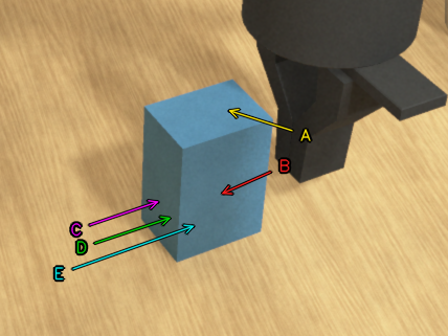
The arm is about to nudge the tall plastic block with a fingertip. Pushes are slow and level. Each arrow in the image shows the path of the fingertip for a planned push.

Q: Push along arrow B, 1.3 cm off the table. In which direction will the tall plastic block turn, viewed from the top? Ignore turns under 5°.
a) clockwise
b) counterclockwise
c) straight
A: c
